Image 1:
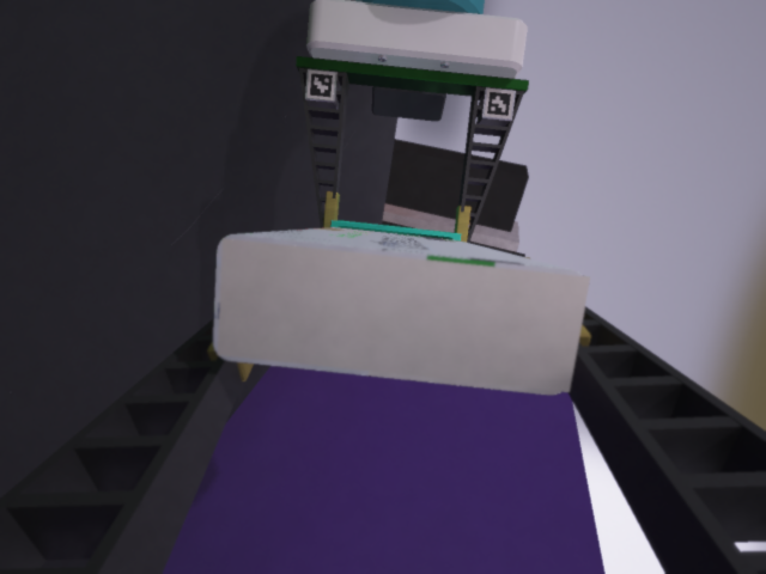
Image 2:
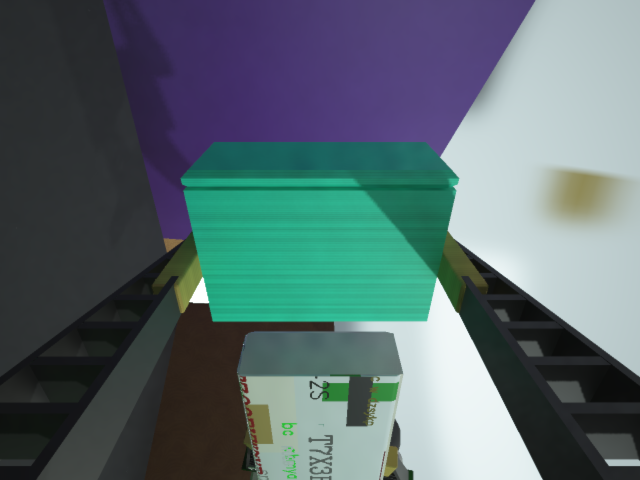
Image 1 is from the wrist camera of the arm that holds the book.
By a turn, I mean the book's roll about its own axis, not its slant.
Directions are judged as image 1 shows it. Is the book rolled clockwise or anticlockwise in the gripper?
clockwise

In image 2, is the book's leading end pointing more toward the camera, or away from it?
toward

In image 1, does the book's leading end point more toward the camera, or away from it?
away
